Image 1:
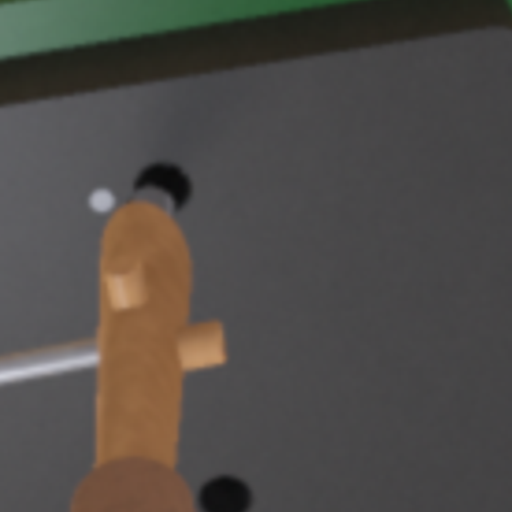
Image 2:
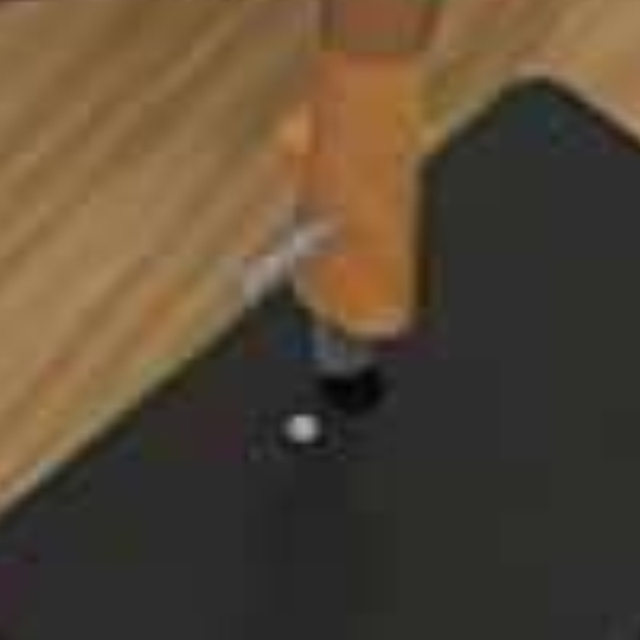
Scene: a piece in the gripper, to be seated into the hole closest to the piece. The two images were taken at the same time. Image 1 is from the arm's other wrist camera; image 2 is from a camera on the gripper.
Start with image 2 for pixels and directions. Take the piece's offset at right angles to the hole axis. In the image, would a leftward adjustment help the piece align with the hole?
No
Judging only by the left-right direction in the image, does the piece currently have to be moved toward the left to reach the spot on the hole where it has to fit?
No
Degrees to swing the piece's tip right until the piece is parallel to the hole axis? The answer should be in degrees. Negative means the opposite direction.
0
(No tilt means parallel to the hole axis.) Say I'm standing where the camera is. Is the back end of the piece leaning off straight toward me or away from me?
Away
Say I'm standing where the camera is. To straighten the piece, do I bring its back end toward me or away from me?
Toward
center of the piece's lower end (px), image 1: (149, 209)
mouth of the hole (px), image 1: (163, 188)
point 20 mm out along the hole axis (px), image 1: (150, 320)
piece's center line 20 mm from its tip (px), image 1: (142, 340)
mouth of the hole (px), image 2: (352, 385)
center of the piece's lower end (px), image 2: (341, 353)
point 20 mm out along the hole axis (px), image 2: (371, 246)
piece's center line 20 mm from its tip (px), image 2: (359, 197)
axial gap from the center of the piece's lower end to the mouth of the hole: 4.8 mm
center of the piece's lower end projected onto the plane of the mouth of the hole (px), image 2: (337, 385)
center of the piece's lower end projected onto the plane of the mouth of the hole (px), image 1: (152, 182)
